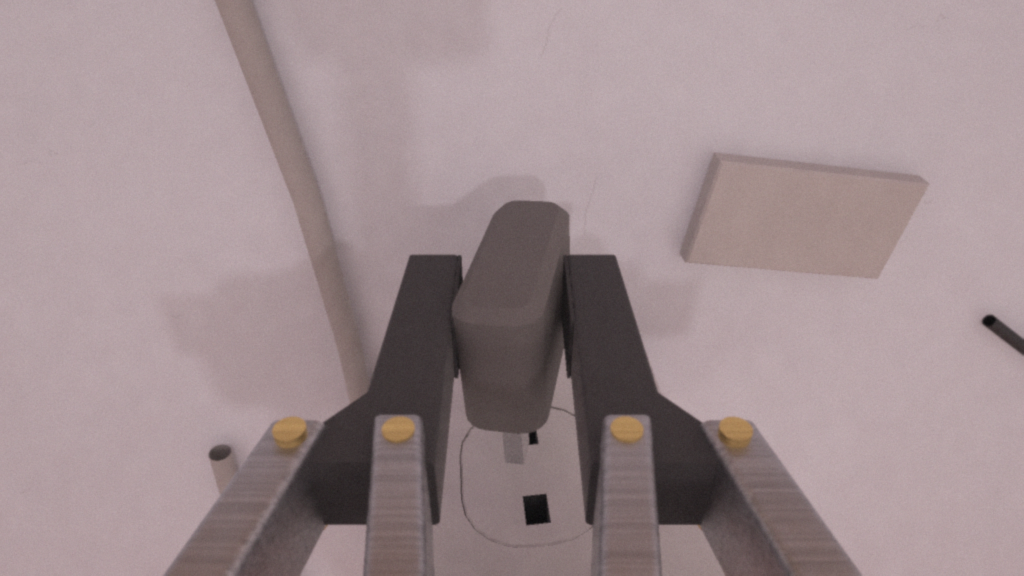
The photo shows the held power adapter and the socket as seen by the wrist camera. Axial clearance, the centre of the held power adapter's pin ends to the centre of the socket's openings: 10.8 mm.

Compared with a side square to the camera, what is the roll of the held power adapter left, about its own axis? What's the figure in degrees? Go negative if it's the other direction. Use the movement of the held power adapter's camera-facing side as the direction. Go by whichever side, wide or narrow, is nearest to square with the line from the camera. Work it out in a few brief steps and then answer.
Across its tip, its midline runs from x=517, y=416 to x=535, y=418
Square to the camera, that would run from x=517, y=417 to x=535, y=416
So it's rolled about 13° left
Answer: 13
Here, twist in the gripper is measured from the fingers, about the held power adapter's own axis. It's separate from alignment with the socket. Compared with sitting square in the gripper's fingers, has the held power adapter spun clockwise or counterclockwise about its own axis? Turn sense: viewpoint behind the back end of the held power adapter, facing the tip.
clockwise
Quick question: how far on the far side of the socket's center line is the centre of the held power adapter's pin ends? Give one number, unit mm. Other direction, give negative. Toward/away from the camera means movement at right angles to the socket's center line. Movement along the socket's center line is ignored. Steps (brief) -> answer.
Tip at x=526, y=417, socket at x=530, y=469
Gap along the axis ≈ 10.8 mm
Pushed straight in, it lands at x=528, y=449
Its miss has a component of 19.7 px to the far side
Scale that way ≈ 3.37 px/mm
Offset = 19.7 / 3.37 = 5.8 mm
Answer: 5.8
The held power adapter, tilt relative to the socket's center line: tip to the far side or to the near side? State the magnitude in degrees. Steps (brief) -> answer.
If it were straight, the held power adapter would be seen about 44° from end-on
It's seen about 45° from end-on
Its back end leans 45 - 44 = 1° to the far side, so its tip points to the near side
Answer: near side, 1 degree
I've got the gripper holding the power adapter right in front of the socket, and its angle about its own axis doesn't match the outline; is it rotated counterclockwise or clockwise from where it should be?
It's rotated 16° clockwise from where it should be.
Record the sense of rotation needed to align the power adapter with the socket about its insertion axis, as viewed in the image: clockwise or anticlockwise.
anticlockwise
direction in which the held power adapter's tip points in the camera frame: [0.06, 0.82, 0.57]
